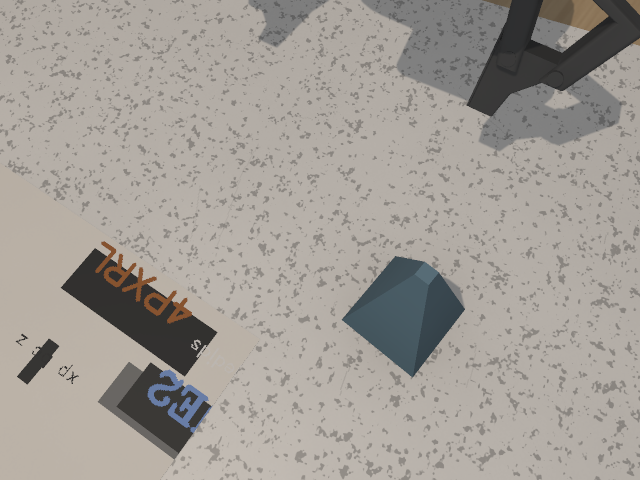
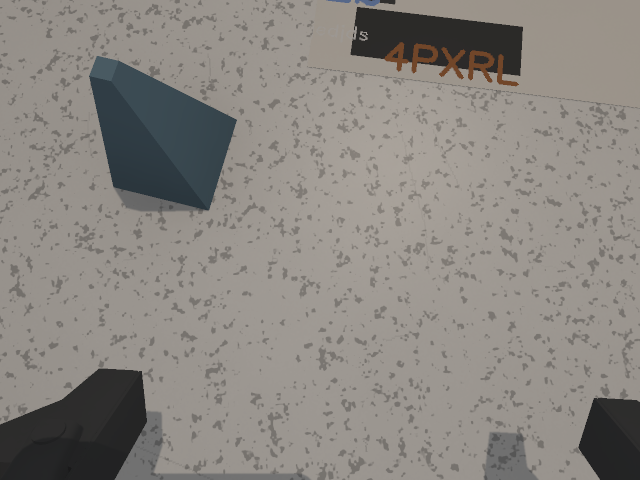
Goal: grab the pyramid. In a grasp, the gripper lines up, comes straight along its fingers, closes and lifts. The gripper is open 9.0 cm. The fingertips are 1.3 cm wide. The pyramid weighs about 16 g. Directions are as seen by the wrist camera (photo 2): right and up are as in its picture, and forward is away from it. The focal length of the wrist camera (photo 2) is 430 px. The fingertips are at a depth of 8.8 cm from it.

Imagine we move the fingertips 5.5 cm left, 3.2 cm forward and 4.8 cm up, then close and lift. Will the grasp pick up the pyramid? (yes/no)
no
